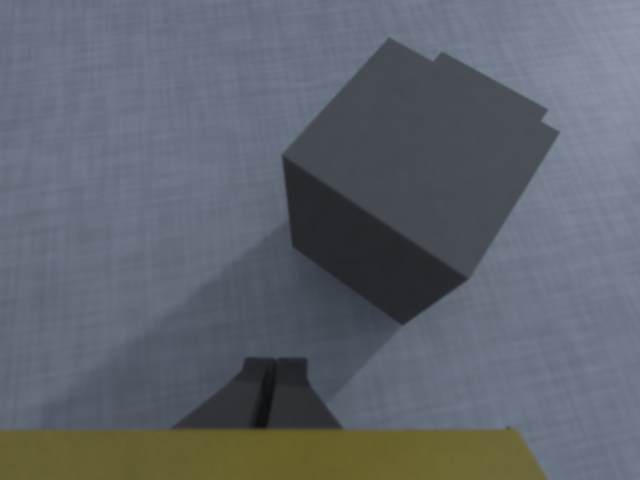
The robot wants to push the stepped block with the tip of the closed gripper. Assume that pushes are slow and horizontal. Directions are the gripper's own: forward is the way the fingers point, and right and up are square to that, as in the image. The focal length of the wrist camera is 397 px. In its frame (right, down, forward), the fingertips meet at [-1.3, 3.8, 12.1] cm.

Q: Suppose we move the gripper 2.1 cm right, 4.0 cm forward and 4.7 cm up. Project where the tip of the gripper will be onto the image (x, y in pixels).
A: [343, 187]

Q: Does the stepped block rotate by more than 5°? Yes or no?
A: Yes
